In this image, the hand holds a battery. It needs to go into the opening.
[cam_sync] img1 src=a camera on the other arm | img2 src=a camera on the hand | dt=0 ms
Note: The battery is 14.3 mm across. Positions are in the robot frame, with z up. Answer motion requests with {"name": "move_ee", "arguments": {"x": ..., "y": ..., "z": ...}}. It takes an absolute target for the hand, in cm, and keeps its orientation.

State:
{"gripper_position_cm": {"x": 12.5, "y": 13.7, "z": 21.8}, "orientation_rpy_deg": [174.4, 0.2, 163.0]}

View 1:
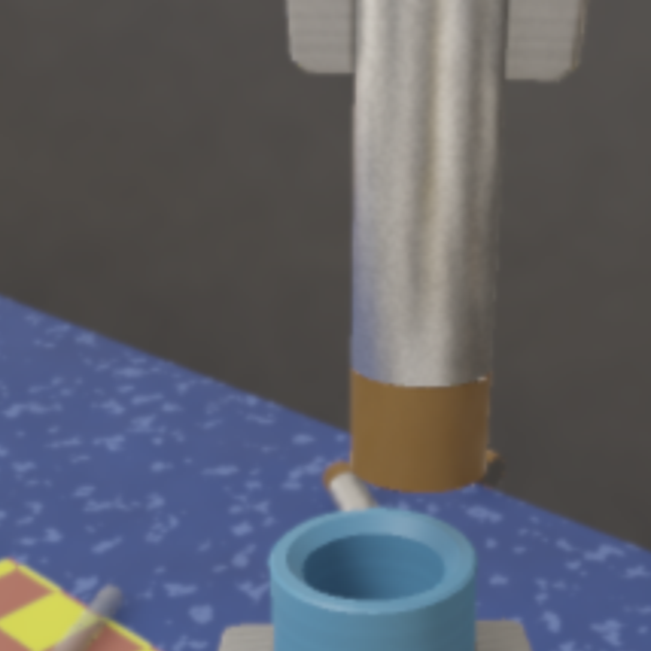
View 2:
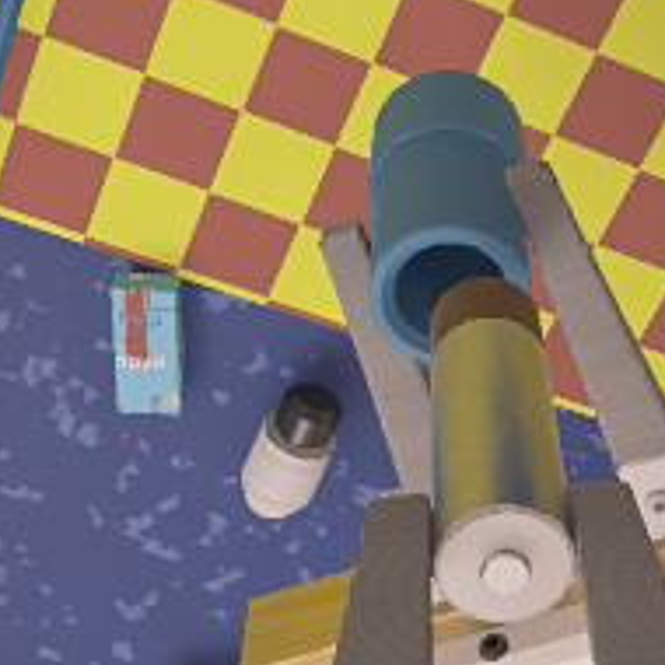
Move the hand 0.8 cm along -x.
{"name": "move_ee", "arguments": {"x": 11.7, "y": 13.7, "z": 21.8}}
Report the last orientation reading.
[174.4, 0.2, 163.0]
